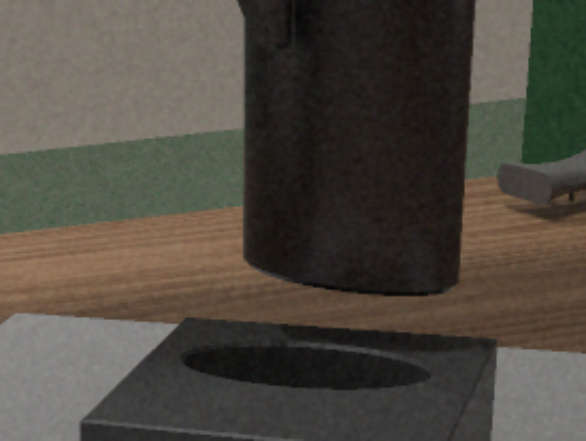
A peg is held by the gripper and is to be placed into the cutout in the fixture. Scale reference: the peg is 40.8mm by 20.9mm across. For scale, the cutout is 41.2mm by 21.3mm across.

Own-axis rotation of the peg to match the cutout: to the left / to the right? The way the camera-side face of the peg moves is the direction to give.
Right
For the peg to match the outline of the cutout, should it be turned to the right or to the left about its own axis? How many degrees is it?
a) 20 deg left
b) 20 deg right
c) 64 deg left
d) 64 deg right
b
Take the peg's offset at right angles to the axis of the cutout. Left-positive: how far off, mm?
-6.7 mm
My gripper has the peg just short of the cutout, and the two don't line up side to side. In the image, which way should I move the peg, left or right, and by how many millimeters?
Left, 6.7 mm
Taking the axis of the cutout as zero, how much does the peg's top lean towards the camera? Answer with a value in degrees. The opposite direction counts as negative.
0
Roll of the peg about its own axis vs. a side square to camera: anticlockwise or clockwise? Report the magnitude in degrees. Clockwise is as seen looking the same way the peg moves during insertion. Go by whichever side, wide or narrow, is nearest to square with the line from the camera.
32 deg clockwise
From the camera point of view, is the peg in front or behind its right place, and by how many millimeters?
Behind, 18.4 mm
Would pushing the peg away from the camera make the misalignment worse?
Yes
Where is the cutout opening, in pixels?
(303, 364)
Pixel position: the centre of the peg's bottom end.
(346, 274)
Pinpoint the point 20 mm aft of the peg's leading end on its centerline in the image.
(350, 158)
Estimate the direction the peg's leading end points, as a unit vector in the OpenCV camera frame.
[0.06, 0.91, 0.41]
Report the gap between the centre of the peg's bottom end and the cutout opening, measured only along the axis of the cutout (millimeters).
10.0
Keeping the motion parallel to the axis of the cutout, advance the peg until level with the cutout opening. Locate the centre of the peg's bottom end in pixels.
(345, 329)
